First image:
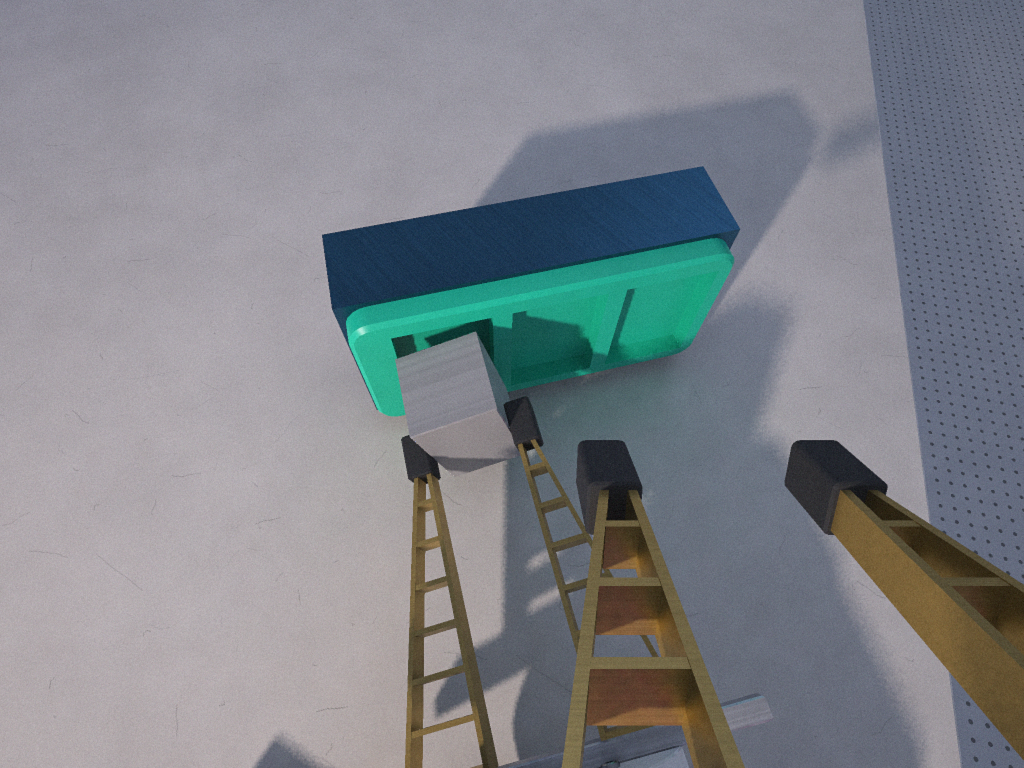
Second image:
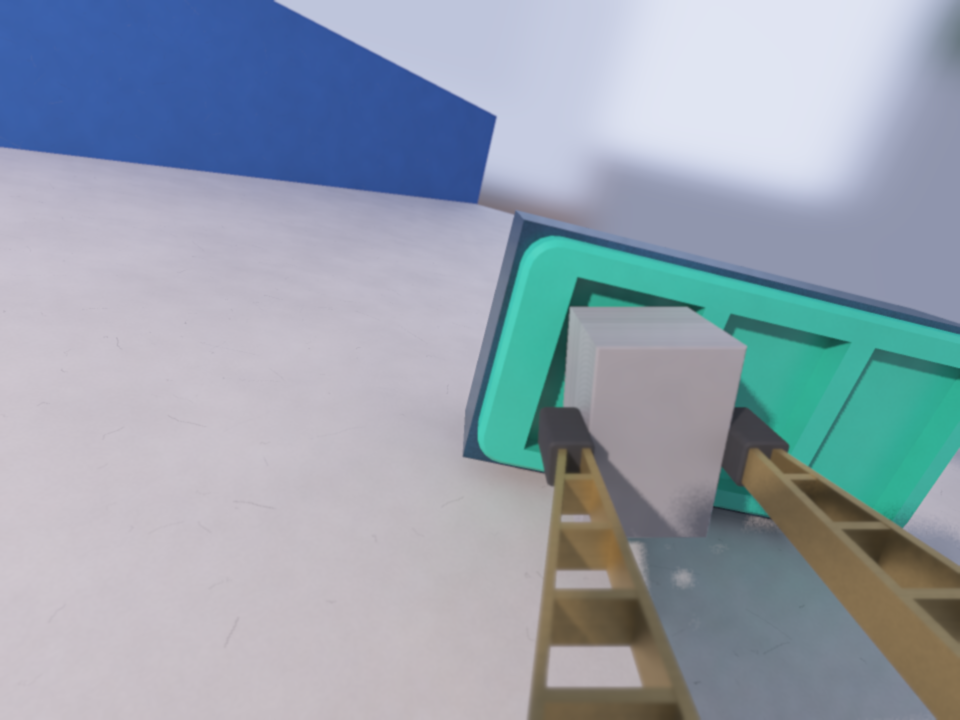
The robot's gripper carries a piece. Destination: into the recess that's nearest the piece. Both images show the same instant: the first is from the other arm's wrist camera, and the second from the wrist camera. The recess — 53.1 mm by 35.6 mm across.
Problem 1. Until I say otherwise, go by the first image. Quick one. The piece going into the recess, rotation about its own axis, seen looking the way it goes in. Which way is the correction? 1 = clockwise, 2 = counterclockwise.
1
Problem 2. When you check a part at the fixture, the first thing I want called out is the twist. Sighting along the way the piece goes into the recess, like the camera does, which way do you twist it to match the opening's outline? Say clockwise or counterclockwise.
clockwise
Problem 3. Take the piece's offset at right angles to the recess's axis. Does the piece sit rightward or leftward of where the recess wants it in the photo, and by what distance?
Rightward, 1.8 mm
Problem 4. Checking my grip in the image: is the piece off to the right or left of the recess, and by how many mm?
Right, 1.8 mm
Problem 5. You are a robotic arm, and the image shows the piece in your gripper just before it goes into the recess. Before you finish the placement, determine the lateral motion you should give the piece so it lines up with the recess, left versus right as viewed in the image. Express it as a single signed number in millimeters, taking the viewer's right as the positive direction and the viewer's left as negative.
-1.8 mm
